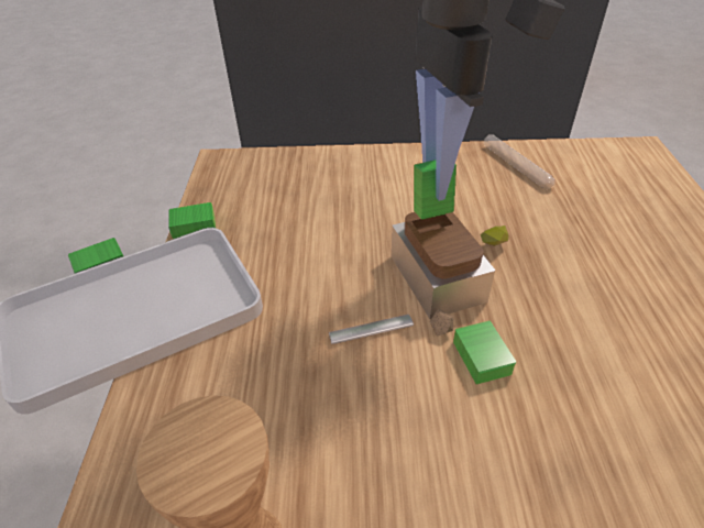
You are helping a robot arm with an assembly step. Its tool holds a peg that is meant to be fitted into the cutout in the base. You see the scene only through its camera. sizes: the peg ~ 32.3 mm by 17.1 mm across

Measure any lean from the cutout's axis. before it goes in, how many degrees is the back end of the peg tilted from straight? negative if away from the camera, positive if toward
-8.8°
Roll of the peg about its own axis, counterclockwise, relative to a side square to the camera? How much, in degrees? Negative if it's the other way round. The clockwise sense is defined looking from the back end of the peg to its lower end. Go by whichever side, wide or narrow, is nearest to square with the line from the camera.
27.3
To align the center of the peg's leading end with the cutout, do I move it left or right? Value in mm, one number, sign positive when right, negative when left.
-0.2
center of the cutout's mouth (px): (432, 222)
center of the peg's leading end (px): (433, 212)
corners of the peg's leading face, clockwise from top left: (415, 212), (444, 205), (452, 212), (422, 219)
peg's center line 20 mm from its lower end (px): (434, 192)
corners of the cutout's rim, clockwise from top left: (411, 221), (444, 212), (453, 224), (419, 233)
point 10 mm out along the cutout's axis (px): (433, 214)
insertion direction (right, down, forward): [0.03, 0.72, 0.69]
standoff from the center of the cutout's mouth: 12.0 mm
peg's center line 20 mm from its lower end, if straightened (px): (435, 194)
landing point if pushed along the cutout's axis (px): (432, 222)
